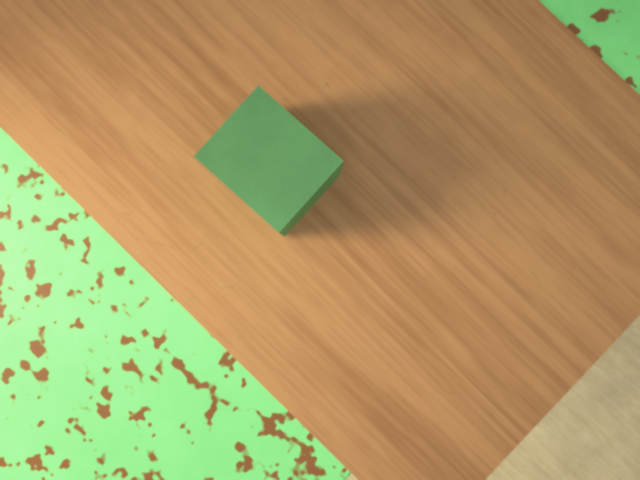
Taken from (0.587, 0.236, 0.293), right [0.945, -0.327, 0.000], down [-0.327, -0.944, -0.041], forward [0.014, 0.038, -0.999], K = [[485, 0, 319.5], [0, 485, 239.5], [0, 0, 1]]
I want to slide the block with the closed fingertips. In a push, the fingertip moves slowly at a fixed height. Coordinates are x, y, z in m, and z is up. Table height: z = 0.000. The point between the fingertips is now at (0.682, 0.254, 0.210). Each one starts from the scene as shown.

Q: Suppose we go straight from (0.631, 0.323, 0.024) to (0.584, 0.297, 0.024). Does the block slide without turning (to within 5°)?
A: Yes

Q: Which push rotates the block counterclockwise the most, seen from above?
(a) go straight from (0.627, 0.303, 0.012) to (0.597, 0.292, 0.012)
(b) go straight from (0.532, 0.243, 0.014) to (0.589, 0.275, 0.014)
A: (b)
